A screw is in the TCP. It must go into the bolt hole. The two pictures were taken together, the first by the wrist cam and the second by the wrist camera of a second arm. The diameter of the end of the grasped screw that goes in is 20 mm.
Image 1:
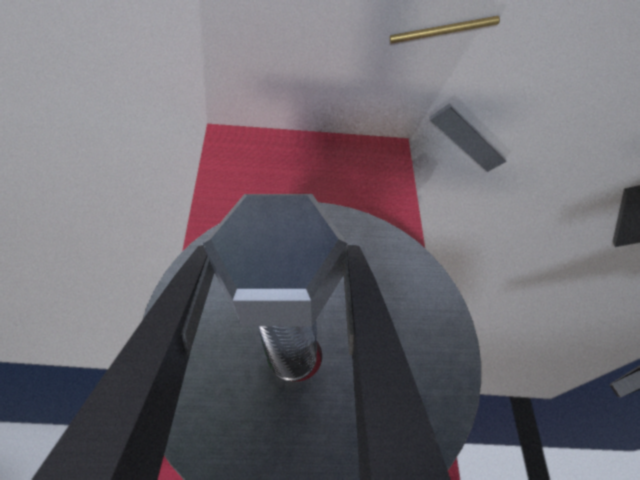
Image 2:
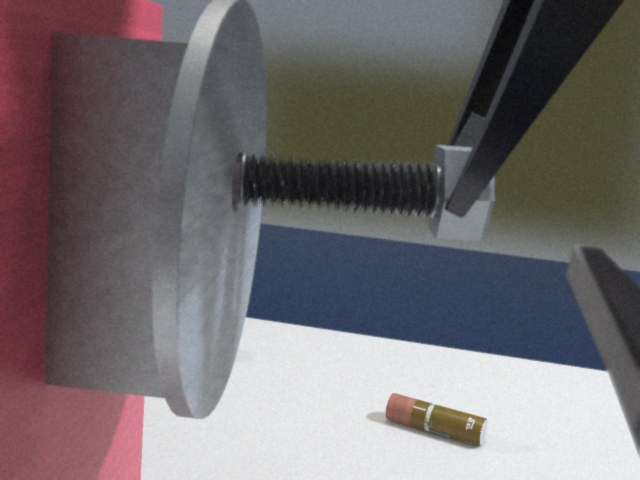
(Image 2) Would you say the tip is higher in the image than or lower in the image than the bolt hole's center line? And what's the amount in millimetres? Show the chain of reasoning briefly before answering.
Tip at [242, 178], bolt hole at [238, 182]
Gap along the axis ≈ 1.1 mm
Pushed straight in, it lands at [239, 178]
Its miss has a component of 4.0 px toward the top of the picture
Scale that way ≈ 2.83 px/mm
Offset = 4.0 / 2.83 = 1.4 mm
Final answer: higher, 1.4 mm

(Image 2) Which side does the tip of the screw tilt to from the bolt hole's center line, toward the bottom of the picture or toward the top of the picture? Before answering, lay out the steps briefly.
Tip at [242, 178]
50 mm back along its center line: [382, 187]
If it were straight, that would be at [382, 193]
The difference has a component of 5.5 px toward the top of the picture
At about 2.83 px/mm, that's 5.5 / 2.83 = 1.9 mm
Its rear end leans asin(1.9 / 50) = 2° that way, so its tip points toward the bottom of the picture
Final answer: down

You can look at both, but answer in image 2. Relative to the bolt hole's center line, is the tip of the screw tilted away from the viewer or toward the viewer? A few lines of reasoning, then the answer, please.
If it were straight, the screw would be seen about 80° from end-on
It's seen about 86° from end-on
Its rear end leans 86 - 80 = 6° away from the viewer, so its tip points toward the viewer
Final answer: toward

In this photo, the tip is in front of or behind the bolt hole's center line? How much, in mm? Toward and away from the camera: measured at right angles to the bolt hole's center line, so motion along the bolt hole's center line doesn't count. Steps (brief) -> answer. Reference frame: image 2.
Image 2: tip at [242, 178], bolt hole at [238, 182]
Image 1: tip at [292, 357], bolt hole at [296, 355]
Let g be the gap along the axis, d the offset away from image 2's camera, and s the offset downward in image 2
s ≈ -1.4 mm
In image 2 it looks 1.3 mm out along the axis: 0.98 g + 0.17 d = 1.3
In image 1 it looks -1.4 mm across the axis (right is positive): -1.0 d + 0.02 s = -1.4
Solving: g = 1.1 mm, d = 1.4 mm
Final answer: behind, 1.4 mm
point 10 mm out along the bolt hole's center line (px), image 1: [297, 345]
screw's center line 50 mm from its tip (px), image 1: [284, 303]
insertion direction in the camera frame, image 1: [-0.10, 0.56, 0.82]
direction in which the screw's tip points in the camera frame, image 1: [0.00, 0.54, 0.84]
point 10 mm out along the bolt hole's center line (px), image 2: [265, 185]
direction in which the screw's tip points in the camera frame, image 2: [-1.00, -0.06, -0.03]
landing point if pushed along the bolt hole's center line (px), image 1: [292, 357]
